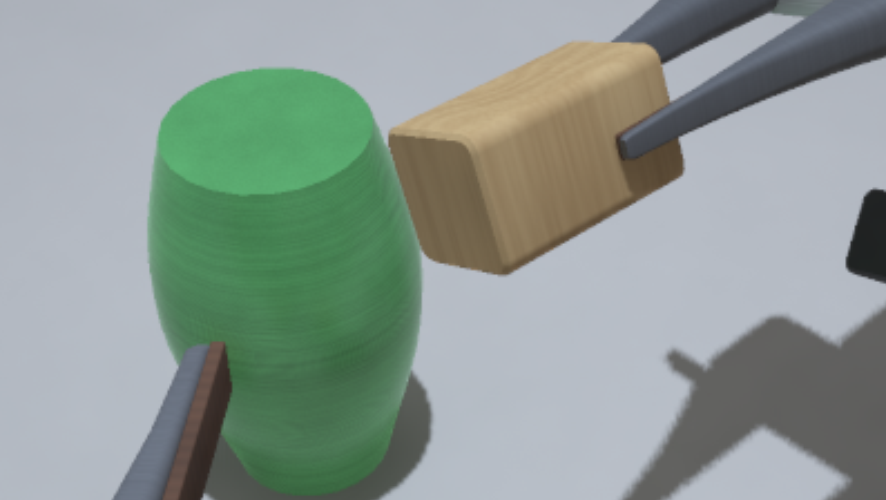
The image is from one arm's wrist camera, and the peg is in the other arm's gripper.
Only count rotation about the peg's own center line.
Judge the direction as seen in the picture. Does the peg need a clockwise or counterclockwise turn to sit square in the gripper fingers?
Clockwise
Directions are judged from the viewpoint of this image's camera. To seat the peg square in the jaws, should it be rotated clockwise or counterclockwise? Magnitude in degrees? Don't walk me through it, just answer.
Clockwise, 5°
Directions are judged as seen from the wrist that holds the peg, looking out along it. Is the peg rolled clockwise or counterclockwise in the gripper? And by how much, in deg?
Clockwise, 5°
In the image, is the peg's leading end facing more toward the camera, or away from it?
Toward
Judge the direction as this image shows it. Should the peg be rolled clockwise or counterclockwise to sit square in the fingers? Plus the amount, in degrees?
Clockwise, 5°
